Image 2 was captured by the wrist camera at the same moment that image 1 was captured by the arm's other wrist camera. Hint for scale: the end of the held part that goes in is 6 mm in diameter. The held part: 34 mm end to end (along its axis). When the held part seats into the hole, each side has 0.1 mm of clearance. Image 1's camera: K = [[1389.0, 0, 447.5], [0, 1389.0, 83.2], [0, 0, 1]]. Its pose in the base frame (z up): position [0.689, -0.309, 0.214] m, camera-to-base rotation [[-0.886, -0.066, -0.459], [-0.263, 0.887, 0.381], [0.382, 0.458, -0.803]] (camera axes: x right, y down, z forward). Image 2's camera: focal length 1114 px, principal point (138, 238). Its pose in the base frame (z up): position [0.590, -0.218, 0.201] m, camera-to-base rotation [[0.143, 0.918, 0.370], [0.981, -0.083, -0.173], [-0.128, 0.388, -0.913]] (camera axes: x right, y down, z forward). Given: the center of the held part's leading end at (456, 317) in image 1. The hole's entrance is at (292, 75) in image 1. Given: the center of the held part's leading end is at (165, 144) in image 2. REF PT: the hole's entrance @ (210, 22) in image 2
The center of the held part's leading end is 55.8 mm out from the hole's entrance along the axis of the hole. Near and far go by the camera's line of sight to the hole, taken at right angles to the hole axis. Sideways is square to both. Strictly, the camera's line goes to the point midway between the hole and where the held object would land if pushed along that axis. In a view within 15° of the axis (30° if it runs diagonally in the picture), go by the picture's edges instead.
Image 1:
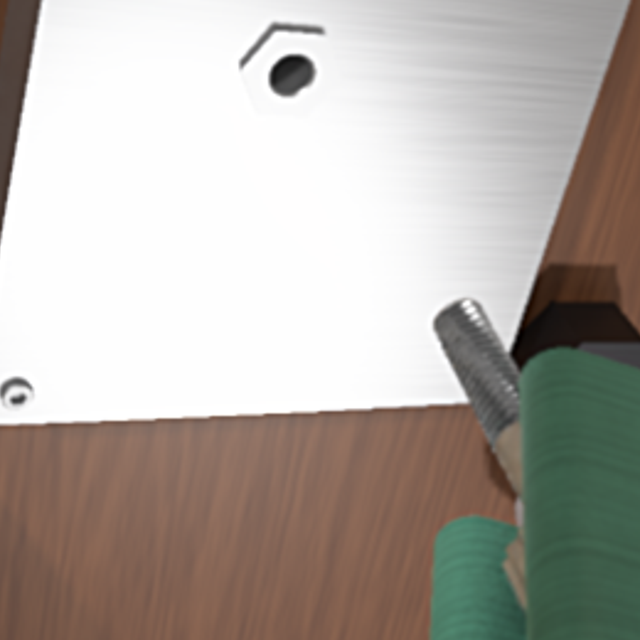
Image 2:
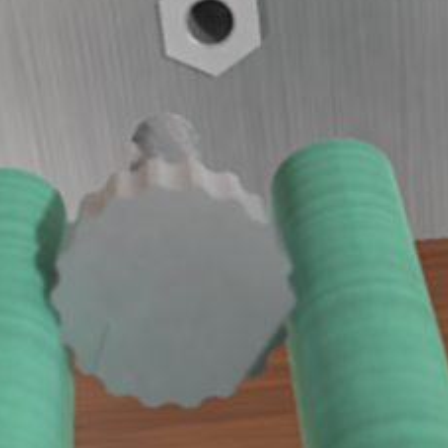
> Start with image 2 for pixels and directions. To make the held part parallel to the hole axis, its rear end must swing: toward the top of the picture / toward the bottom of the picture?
down

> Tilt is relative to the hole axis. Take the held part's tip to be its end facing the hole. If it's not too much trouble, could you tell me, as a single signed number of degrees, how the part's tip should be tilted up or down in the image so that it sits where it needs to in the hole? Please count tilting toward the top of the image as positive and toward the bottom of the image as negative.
+2.6°

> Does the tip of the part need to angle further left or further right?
Further right

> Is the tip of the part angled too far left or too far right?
Too far left

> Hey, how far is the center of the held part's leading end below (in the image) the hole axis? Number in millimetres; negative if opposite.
-1.1

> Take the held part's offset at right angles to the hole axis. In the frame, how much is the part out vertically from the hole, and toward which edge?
1.1 mm, toward the top edge

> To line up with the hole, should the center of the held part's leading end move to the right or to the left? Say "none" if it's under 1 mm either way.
none
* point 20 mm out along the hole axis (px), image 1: (338, 148)
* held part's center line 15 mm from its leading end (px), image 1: (514, 423)
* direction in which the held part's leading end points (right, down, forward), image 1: [-0.37, -0.57, 0.74]
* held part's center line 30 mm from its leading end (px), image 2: (171, 275)
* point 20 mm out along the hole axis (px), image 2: (198, 58)
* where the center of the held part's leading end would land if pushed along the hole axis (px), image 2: (209, 14)
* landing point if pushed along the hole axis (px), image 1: (299, 76)

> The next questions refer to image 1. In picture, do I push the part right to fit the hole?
No

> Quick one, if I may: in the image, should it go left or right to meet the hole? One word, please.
left

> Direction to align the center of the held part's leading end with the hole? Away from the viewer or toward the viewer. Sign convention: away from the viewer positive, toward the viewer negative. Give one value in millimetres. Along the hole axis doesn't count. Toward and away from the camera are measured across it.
-0.8
